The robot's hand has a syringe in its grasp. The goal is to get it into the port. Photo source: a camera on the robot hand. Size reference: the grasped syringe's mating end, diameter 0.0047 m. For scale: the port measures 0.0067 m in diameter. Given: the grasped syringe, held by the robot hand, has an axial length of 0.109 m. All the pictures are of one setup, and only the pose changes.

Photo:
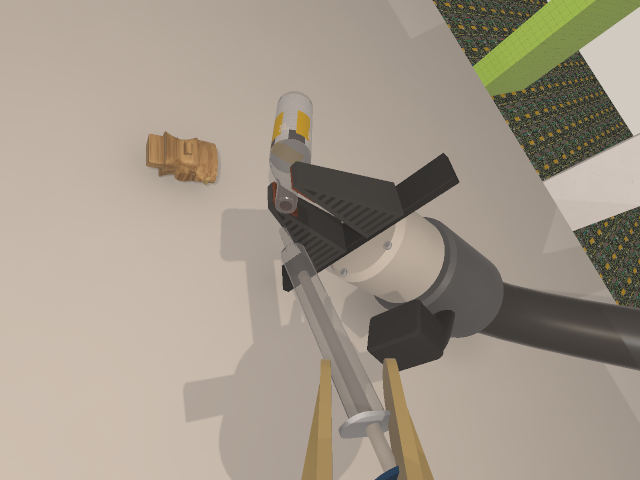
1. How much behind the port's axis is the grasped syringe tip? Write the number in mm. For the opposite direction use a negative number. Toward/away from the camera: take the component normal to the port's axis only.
-5

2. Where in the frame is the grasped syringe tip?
(282, 230)

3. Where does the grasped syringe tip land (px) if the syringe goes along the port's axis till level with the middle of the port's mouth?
(285, 199)

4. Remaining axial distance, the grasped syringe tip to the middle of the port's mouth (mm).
22 mm

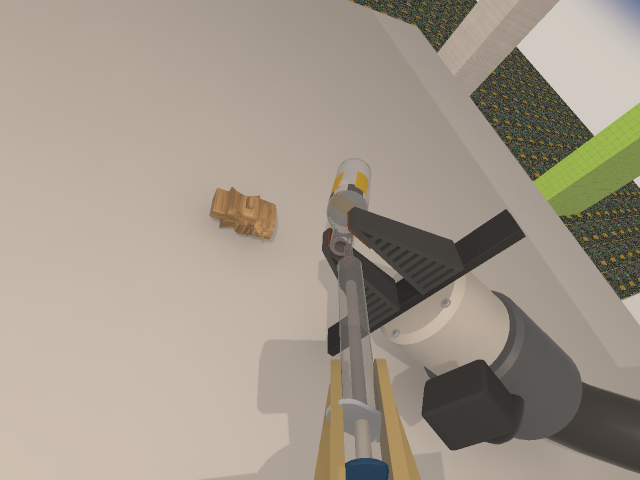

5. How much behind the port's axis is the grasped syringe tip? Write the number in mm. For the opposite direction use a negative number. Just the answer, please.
-2

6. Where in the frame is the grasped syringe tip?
(348, 247)

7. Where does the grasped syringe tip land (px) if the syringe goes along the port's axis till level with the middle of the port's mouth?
(348, 245)

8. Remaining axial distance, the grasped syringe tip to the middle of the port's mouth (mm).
2 mm

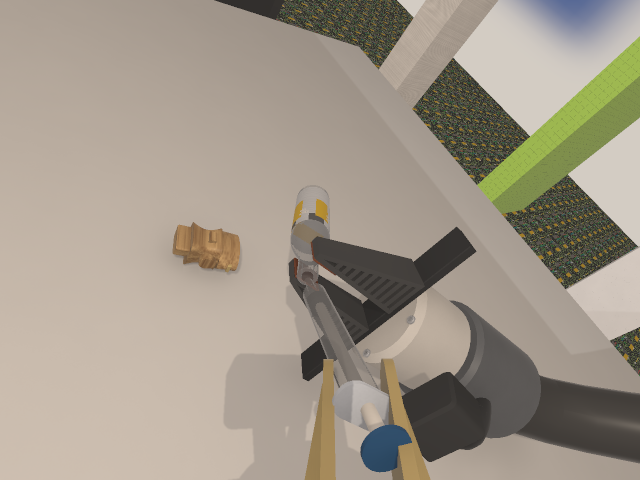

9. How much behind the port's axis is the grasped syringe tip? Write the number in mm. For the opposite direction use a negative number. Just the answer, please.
0

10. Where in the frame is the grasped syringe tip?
(308, 280)

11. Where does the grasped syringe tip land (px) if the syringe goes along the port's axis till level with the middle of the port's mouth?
(308, 276)

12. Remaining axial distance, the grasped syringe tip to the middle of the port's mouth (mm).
4 mm

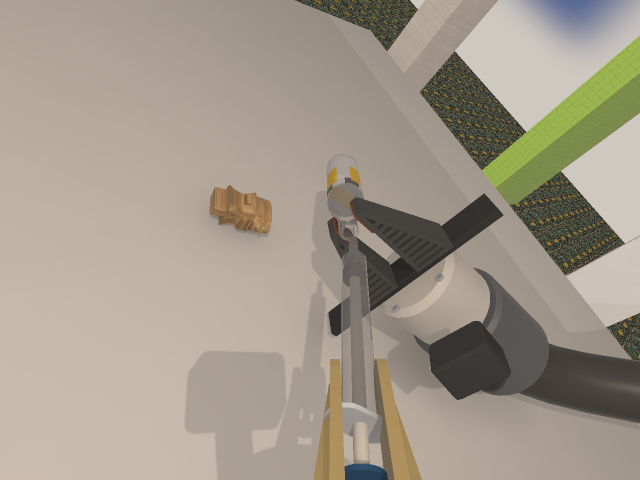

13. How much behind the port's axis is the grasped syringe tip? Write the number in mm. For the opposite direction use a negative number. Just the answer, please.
-11

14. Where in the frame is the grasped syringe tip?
(353, 240)

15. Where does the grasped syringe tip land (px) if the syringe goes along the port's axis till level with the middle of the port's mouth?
(350, 214)

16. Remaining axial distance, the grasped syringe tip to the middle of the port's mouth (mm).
27 mm
